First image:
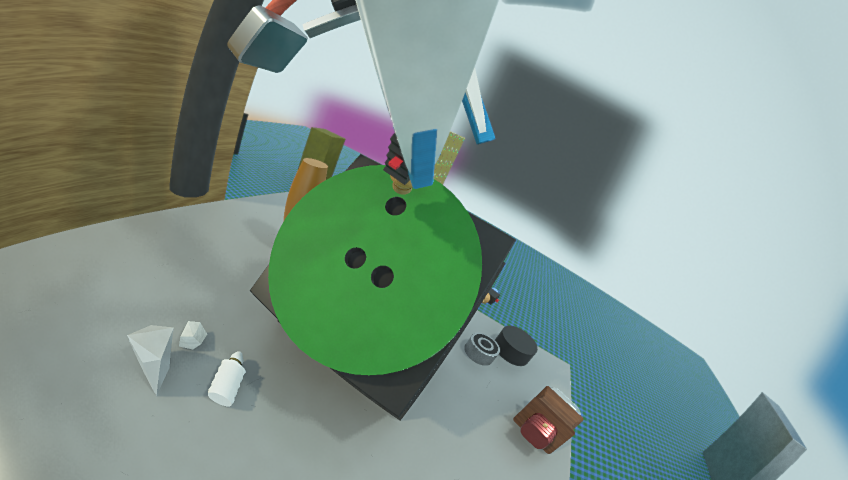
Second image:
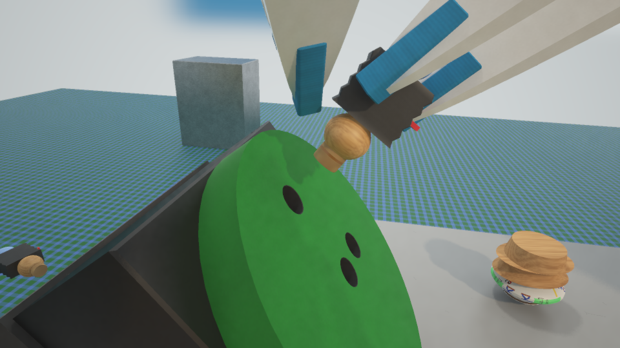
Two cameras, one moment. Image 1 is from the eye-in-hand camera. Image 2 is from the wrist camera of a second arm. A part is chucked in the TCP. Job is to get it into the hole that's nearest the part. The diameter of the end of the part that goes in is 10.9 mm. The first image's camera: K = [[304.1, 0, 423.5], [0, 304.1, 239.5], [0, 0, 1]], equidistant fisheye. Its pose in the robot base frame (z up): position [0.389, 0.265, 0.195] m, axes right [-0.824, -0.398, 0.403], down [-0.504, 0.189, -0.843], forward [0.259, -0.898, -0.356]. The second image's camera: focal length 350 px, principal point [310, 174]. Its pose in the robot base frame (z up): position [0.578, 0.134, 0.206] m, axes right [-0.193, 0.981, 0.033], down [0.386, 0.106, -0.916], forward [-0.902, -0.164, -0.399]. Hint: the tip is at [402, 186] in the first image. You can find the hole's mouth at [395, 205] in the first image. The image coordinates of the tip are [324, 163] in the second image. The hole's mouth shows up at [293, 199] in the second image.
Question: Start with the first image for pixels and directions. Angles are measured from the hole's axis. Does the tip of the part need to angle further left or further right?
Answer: Further right

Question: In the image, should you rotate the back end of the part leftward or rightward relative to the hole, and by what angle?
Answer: Leftward, 19°

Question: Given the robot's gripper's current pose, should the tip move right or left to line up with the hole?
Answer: left

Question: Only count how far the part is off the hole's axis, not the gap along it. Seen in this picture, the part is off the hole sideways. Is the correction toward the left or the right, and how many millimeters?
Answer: Toward the left, 6.3 mm

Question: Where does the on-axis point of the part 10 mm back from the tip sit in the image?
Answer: [405, 175]

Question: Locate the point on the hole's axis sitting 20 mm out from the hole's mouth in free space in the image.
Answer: [390, 188]

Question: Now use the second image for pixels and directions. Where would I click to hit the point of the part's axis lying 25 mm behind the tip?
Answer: [368, 112]

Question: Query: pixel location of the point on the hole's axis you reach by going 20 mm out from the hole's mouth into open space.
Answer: [334, 174]

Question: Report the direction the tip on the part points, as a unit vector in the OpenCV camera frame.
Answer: [-0.64, 0.73, 0.24]

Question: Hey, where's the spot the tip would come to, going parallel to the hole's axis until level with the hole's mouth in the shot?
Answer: [288, 185]

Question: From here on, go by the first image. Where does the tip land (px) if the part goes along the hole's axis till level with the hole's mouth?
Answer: [405, 202]
